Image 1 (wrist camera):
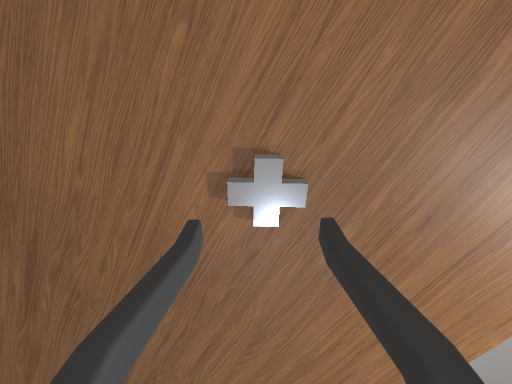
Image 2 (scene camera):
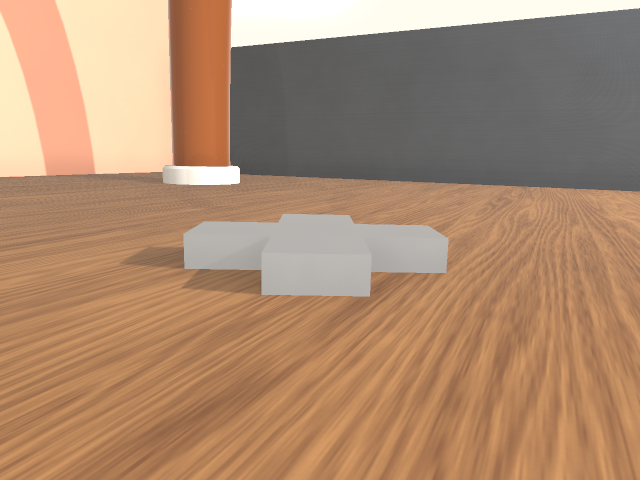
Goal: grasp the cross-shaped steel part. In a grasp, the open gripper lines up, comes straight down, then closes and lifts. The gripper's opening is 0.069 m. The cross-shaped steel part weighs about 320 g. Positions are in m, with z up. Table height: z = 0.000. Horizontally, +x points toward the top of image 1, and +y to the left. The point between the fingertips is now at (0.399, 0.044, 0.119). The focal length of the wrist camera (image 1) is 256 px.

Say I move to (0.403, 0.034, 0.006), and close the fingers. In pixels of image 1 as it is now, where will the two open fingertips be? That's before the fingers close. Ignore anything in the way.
(233, 157) and (304, 155)

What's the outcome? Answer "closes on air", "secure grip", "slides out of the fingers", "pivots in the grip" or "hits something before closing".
secure grip

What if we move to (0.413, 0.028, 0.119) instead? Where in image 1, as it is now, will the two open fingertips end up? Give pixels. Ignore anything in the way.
(227, 212) and (350, 210)

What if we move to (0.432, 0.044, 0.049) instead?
(215, 141) and (304, 139)

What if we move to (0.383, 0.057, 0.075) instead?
(197, 213) and (287, 212)

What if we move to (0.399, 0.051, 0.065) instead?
(205, 188) and (294, 187)
